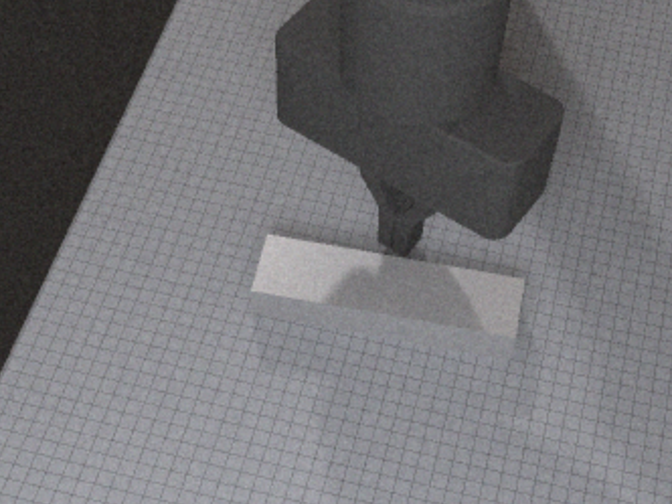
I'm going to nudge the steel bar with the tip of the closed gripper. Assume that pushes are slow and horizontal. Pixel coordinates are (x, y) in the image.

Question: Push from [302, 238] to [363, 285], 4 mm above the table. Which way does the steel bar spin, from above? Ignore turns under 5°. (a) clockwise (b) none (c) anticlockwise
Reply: c
